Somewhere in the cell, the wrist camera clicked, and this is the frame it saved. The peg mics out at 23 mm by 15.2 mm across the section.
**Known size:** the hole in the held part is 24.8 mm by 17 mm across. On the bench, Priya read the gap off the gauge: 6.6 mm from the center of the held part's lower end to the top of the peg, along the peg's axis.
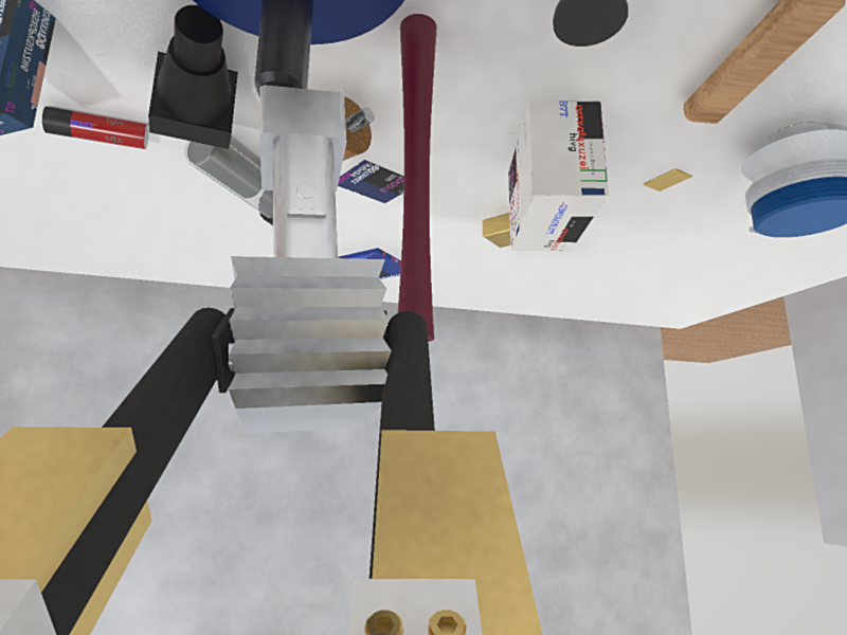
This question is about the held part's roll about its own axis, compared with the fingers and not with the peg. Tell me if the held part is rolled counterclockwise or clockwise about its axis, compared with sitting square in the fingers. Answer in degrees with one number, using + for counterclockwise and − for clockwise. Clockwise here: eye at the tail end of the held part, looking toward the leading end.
-12
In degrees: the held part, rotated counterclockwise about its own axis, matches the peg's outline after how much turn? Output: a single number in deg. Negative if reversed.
12
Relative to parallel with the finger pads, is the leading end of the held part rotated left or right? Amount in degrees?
left, 5 deg
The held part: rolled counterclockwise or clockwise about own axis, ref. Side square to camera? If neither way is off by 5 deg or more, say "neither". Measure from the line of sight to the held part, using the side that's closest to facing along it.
neither
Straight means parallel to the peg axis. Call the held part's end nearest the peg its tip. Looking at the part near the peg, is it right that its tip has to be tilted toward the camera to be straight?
Yes
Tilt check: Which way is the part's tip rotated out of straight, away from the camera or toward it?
The tip is rotated 3° away from the camera.
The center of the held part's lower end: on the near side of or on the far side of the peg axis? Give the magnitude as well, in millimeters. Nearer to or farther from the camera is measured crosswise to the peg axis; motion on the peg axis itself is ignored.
far side, 0.5 mm
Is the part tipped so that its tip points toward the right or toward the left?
Its tip points toward the left.
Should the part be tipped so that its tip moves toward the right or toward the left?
Its tip should move toward the right.
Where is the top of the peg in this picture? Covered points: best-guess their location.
x=280, y=99
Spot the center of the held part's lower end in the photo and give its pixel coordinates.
x=300, y=121
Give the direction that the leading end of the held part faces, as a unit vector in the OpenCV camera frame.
[-0.08, -0.95, 0.29]
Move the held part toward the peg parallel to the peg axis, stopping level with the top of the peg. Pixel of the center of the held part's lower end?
x=302, y=104
